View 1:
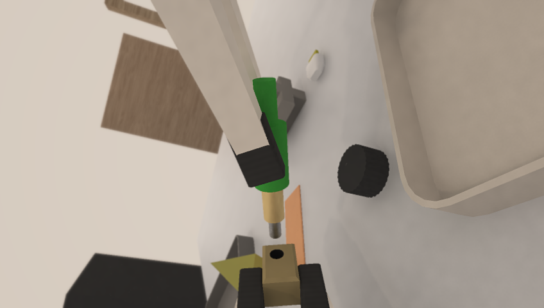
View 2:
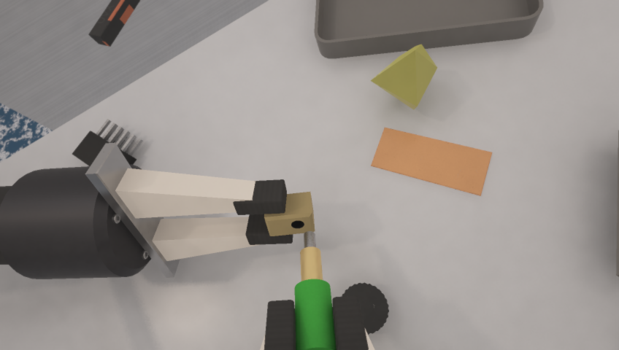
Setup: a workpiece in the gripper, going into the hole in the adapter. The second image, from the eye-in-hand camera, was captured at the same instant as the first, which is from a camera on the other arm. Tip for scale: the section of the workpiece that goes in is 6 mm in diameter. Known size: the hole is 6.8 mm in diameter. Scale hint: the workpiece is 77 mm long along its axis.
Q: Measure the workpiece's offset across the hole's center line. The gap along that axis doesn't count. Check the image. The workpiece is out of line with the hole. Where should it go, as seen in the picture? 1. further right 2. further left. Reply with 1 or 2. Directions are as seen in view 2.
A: 2
